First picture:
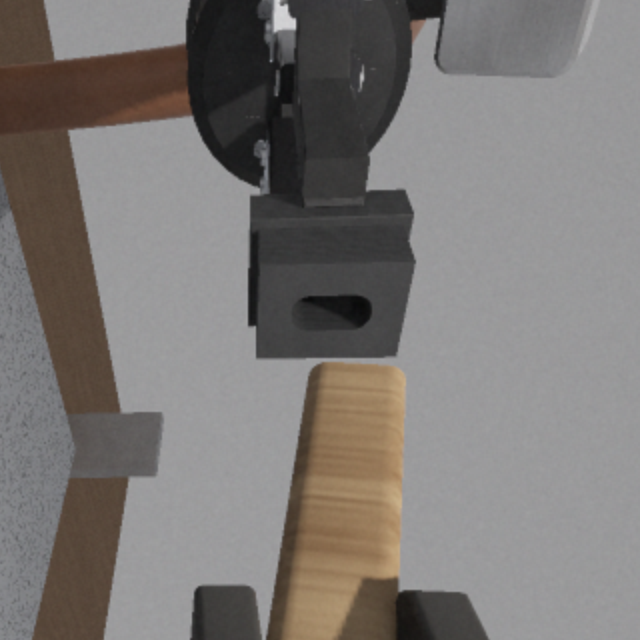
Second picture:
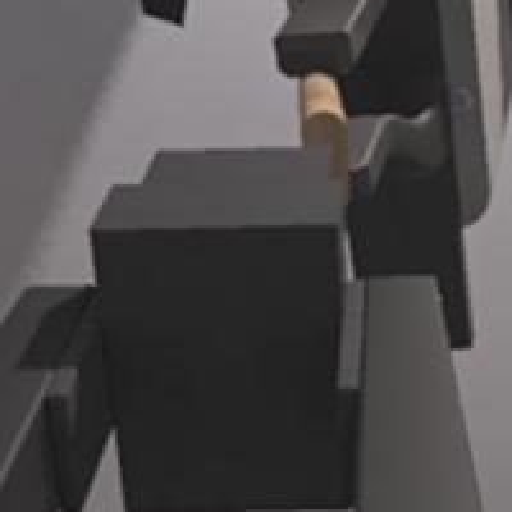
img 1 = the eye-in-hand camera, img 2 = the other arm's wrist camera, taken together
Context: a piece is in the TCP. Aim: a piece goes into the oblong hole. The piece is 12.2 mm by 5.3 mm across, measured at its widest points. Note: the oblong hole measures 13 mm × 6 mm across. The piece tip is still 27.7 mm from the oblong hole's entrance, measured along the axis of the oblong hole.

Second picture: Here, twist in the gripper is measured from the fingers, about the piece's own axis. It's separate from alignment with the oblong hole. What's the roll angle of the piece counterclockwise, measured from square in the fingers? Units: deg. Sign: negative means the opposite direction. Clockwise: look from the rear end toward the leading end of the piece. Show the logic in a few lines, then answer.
Across its leading end, its midline runs from (302, 164) to (348, 163)
Square in the fingers, that would run from (303, 167) to (348, 160)
So it's rolled about 7° counterclockwise
So: 7
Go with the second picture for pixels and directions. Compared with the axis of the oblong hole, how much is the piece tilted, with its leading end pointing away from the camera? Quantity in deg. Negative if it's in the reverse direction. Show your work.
Leading end at (325, 163)
50 mm back along its center line: (316, 102)
If it were straight, that would be at (341, 52)
The difference has a component of 52.8 px away from the camera
At about 6.6 px/mm, that's 52.8 / 6.6 = 8.0 mm
Its rear end leans asin(8.0 / 50) = 9° that way, so its leading end points toward the camera
So: -9
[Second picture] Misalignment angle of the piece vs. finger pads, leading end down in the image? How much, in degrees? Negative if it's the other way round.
-12
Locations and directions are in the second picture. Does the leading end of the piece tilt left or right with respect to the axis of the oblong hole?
Right
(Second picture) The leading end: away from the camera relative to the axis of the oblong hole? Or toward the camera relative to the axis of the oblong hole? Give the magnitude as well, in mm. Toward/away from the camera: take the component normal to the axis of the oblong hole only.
1.8 mm toward
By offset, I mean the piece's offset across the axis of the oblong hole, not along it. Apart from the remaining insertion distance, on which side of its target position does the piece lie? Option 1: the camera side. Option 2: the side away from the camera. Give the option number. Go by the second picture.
1
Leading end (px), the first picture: (356, 380)
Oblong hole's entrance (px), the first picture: (331, 313)
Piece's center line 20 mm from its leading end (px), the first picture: (345, 492)
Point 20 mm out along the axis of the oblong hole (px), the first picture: (341, 384)
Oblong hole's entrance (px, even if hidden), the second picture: (253, 263)
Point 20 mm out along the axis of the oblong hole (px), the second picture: (269, 191)
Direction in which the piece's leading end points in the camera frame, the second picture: [0.09, 0.28, -0.96]
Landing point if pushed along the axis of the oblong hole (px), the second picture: (312, 257)
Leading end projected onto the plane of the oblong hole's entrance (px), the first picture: (338, 278)
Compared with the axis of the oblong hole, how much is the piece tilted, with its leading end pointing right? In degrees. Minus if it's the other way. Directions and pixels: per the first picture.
9
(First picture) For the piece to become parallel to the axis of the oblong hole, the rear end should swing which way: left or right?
Right
